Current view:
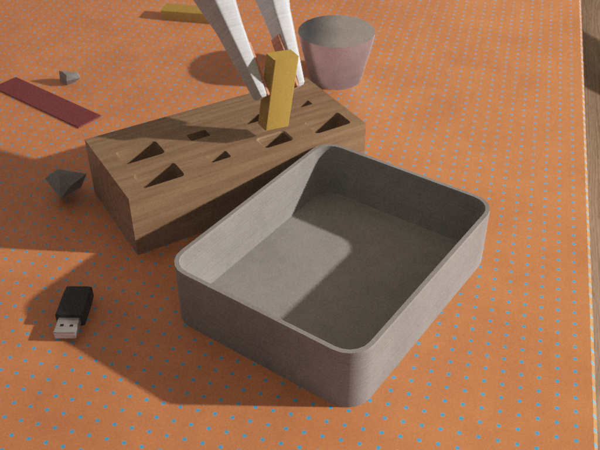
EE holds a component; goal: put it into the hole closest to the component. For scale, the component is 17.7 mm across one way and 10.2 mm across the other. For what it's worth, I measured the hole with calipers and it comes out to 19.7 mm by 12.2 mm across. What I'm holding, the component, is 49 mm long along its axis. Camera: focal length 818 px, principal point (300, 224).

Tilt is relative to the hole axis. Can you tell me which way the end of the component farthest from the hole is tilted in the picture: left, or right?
Right
